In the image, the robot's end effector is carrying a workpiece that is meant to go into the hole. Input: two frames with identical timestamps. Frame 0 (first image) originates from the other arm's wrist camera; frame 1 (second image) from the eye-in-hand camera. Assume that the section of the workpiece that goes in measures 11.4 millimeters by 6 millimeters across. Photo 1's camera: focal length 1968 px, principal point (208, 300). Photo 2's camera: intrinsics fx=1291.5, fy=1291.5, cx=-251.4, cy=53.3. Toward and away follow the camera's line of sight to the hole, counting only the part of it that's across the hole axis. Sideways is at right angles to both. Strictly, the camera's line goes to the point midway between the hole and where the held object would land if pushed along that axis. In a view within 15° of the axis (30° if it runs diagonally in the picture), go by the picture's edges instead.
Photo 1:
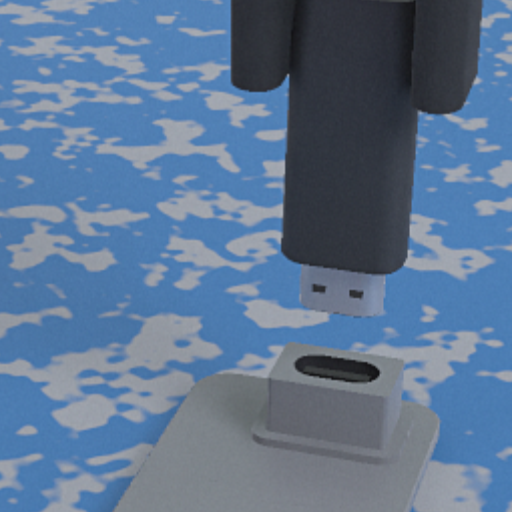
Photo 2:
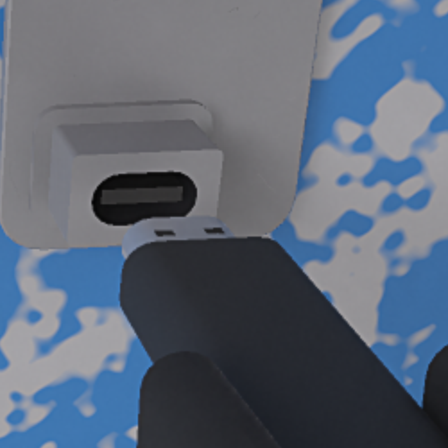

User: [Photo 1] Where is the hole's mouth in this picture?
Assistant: (337, 368)
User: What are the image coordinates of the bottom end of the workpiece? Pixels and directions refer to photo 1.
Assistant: (341, 305)
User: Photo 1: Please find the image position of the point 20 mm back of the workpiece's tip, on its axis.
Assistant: (349, 168)
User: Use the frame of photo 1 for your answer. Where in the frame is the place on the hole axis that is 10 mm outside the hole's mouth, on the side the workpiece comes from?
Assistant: (340, 303)
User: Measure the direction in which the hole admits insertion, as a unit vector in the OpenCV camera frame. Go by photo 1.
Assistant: [-0.02, 0.90, 0.44]
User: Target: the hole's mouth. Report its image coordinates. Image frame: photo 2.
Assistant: (144, 198)
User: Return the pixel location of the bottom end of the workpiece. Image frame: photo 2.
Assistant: (174, 241)
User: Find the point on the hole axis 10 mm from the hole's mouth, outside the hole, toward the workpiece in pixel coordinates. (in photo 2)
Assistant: (176, 242)
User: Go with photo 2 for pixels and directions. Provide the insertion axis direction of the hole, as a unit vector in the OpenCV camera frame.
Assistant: [-0.05, -0.35, 0.93]
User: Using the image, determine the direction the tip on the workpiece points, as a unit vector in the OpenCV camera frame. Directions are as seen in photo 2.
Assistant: [-0.04, -0.36, 0.93]
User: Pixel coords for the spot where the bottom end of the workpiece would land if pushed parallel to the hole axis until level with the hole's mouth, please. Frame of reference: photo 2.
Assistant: (143, 198)
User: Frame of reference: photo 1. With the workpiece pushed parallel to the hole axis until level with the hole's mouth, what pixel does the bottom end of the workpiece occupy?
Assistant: (337, 368)
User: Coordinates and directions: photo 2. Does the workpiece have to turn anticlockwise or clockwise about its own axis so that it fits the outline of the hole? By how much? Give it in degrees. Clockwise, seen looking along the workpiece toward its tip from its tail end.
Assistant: 0.0°
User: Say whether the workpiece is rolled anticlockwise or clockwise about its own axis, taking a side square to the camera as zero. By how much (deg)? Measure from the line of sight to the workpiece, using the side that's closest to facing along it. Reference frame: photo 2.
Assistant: 35.3° clockwise
